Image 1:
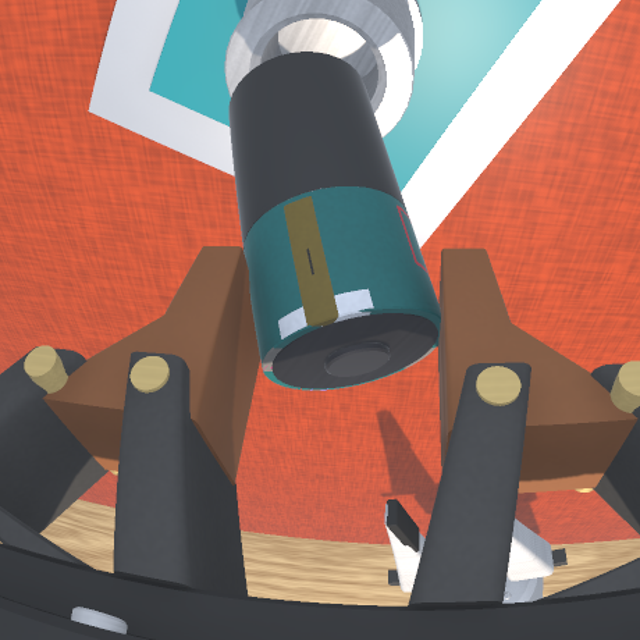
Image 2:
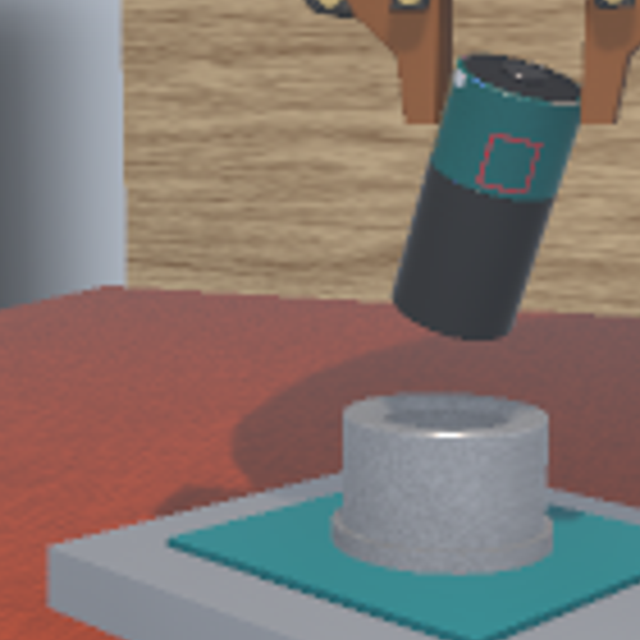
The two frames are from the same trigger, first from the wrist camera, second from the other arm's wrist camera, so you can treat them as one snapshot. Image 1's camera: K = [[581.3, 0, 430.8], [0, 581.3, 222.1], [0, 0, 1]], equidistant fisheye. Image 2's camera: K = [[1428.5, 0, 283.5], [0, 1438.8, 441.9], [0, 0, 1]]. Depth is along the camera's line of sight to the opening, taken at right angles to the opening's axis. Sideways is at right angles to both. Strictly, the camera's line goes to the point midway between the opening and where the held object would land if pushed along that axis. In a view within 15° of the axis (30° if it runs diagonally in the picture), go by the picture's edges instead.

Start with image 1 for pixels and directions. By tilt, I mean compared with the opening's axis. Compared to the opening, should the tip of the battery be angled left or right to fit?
Right.
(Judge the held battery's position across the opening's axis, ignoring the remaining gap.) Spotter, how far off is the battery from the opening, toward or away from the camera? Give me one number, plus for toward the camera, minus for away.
+4.2 mm
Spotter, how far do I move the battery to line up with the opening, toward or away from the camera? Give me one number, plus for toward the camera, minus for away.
-4.2 mm
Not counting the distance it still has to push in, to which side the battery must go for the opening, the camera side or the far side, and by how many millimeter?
To the far side, 4.2 mm.
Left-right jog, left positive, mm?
-1.8 mm
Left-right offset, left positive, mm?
1.8 mm
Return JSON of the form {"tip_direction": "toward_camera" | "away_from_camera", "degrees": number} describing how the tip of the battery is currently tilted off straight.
{"tip_direction": "toward_camera", "degrees": 8}
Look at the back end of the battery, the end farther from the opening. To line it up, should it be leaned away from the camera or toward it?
Toward it
